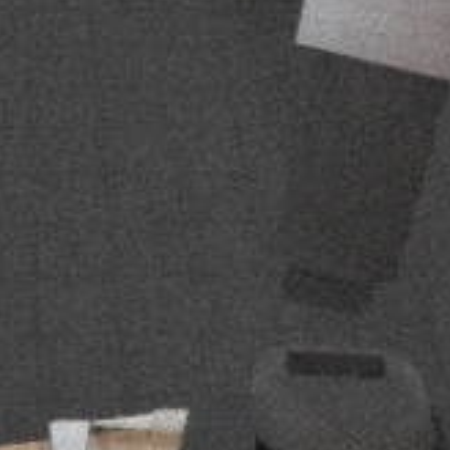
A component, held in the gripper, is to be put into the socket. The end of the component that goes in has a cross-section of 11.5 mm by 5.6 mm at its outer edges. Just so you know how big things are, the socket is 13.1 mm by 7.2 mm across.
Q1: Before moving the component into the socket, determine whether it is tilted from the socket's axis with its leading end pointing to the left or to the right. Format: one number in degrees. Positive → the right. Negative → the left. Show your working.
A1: Leading end at [323, 301]
30 mm back along its center line: [380, 78]
If it were straight, that would be at [343, 72]
The difference has a component of 37.3 px to the right
At about 8.29 px/mm, that's 37.3 / 8.29 = 4.5 mm
Its tail end leans asin(4.5 / 30) = 9° that way, so its leading end points to the left
=> -9
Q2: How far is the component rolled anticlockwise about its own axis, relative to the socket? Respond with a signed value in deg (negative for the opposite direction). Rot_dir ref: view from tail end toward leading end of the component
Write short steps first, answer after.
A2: Across its leading end, its midline runs from [287, 292] to [360, 310]
Matched to the socket, that would run from [287, 294] to [360, 308]
So it's rolled about 8° clockwise
=> -8
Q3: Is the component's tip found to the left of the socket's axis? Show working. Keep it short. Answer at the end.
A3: Leading end at [323, 301], socket at [336, 364]
Gap along the axis ≈ 8.1 mm
Pushed straight in, it lands at [318, 358]
Its miss has a component of 18.3 px to the left
Scale that way ≈ 7.63 px/mm
Offset = 18.3 / 7.63 = 2.4 mm
=> yes
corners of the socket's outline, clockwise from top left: [286, 350], [384, 355], [389, 379], [287, 374]
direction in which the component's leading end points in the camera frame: [-0.22, 0.91, 0.36]
